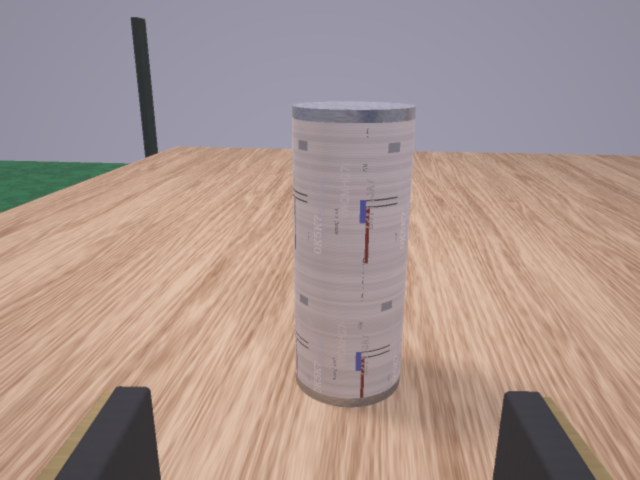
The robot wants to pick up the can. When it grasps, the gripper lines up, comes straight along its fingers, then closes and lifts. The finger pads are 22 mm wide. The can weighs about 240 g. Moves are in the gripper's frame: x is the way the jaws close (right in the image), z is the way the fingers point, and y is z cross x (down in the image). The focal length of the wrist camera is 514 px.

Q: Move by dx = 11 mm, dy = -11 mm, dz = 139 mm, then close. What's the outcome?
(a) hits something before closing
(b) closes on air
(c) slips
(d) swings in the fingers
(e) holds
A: e
